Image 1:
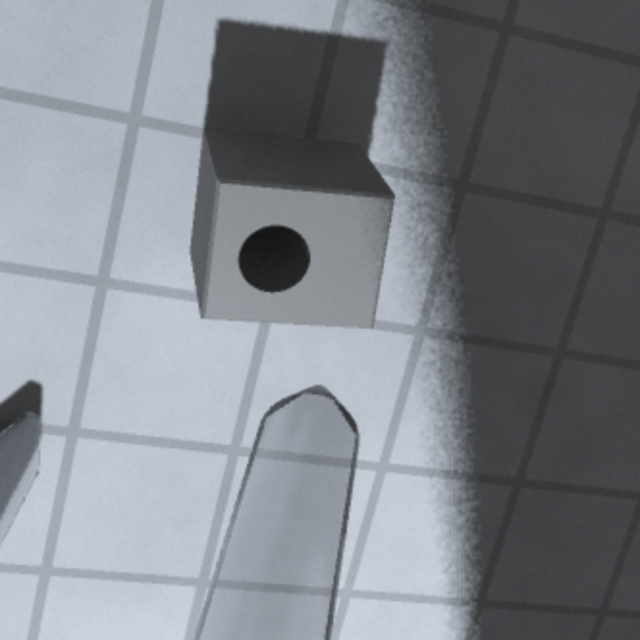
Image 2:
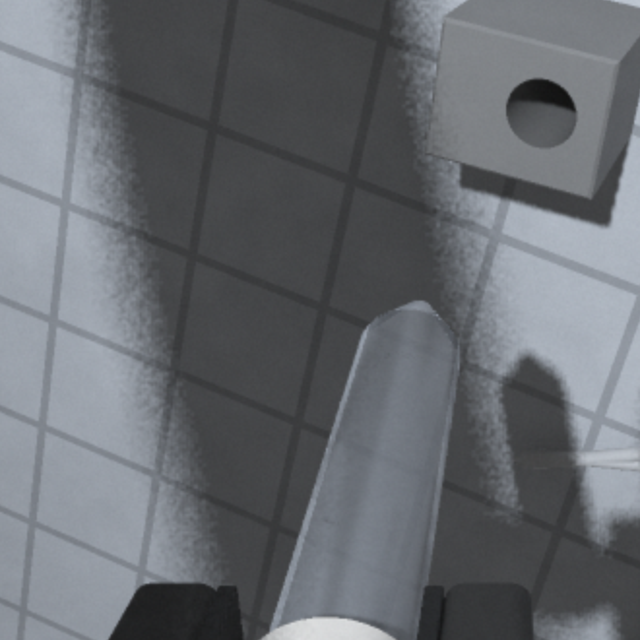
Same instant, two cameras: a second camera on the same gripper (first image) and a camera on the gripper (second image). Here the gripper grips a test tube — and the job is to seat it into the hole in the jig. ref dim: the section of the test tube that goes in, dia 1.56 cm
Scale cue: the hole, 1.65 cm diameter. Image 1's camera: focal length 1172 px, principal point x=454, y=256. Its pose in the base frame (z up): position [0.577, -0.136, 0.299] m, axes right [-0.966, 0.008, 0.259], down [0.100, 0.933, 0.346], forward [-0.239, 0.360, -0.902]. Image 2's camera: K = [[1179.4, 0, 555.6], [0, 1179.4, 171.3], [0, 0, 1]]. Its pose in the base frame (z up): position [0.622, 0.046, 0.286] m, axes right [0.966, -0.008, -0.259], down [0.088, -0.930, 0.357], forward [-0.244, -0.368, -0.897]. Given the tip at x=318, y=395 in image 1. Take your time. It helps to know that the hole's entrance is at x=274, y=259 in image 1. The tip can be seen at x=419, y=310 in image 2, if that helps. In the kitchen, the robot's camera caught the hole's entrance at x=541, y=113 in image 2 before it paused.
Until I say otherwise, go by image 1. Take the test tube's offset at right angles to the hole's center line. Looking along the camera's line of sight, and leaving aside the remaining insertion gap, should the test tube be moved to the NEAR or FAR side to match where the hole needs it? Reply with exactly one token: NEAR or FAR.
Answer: FAR
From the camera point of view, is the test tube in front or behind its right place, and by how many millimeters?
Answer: In front, 7.1 mm
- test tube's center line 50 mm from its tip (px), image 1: x=275, y=586
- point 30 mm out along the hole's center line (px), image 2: x=500, y=160
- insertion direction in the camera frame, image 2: [0.26, -0.36, 0.90]
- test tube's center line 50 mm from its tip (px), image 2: x=375, y=502
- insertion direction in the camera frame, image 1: [-0.26, -0.35, 0.90]
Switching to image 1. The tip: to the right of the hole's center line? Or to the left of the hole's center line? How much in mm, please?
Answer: left, 0.5 mm
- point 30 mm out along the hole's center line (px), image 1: x=292, y=310
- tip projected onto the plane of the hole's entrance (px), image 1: x=262, y=232
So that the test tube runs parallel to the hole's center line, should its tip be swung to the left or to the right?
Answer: left
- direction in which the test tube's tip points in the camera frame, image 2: [0.00, -0.36, 0.93]
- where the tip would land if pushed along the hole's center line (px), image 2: x=551, y=143
